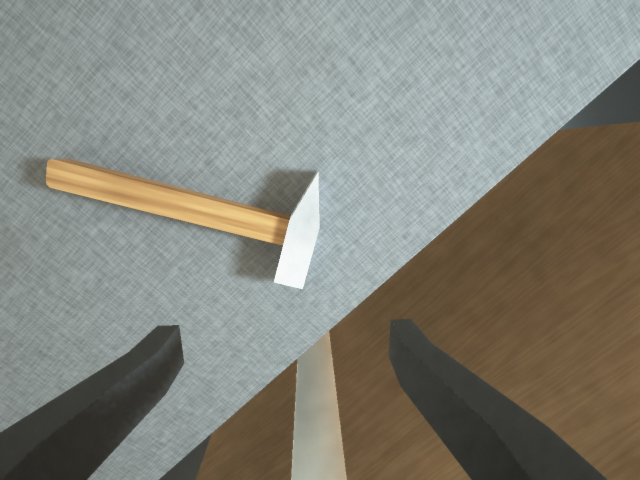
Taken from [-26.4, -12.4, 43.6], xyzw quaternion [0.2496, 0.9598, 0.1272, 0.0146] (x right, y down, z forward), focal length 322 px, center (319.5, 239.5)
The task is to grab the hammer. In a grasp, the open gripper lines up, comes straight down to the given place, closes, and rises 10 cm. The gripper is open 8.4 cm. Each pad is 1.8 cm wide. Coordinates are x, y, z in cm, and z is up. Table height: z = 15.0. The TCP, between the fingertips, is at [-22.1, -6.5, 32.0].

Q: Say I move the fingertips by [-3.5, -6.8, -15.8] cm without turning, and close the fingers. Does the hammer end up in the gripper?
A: No

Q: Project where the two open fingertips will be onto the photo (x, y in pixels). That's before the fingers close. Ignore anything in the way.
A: [242, 152] and [344, 151]

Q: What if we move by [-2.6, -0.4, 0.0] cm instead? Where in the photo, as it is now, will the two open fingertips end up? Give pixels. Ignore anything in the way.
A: [231, 307] and [443, 302]

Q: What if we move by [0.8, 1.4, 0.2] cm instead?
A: [184, 383] and [389, 376]

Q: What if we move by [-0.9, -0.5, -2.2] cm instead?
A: [209, 299] and [390, 295]

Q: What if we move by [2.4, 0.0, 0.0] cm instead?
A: [131, 371] and [337, 365]
